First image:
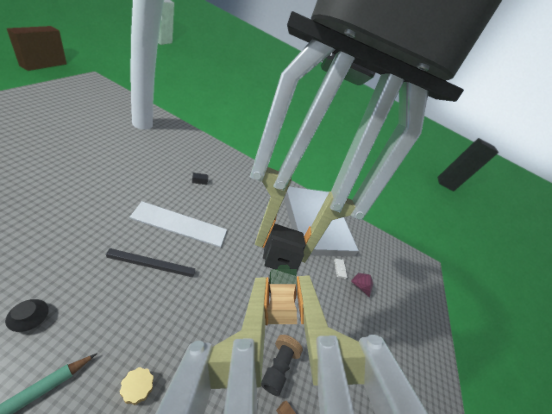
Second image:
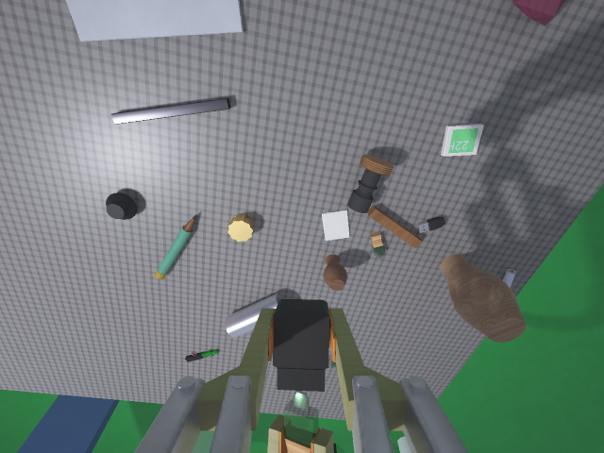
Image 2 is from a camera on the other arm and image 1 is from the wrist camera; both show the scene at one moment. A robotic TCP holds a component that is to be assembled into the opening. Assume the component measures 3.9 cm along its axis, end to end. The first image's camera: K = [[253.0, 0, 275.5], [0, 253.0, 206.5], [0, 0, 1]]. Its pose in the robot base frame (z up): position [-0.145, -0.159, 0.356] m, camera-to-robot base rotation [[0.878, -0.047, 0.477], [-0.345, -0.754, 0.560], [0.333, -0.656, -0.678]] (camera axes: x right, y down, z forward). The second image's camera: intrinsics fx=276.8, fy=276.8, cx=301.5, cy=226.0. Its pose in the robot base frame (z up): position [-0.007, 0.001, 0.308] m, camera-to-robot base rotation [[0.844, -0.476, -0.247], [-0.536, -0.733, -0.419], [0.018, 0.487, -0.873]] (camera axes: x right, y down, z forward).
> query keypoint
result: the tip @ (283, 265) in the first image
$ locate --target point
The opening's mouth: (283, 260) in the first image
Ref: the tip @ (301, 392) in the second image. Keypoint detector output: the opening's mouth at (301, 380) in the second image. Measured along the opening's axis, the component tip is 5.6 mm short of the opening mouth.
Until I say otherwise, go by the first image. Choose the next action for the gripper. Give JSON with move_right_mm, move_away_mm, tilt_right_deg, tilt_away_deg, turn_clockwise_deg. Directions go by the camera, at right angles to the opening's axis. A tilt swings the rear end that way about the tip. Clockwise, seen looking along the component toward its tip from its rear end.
{"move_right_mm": 0.0, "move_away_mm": 0.0, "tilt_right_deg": 2, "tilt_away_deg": -4, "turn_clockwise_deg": 21}
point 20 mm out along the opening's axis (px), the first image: (284, 279)
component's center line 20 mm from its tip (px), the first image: (283, 288)
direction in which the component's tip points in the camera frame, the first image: [0.05, -0.36, 0.93]
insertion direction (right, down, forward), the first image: [0.03, -0.29, 0.96]
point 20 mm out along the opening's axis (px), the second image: (301, 423)
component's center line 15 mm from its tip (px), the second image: (301, 422)
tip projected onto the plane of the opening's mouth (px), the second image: (301, 380)
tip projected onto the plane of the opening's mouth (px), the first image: (283, 260)
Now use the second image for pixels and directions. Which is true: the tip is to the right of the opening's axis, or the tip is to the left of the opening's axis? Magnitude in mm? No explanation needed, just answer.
0.0 mm
